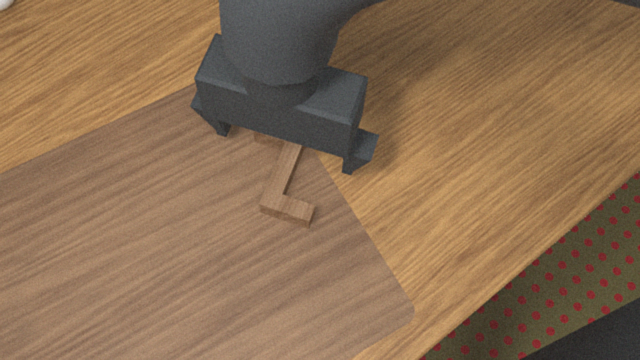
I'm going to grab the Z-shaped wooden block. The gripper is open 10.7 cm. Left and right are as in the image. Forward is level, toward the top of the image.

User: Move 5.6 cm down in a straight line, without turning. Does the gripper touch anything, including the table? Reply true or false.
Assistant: true
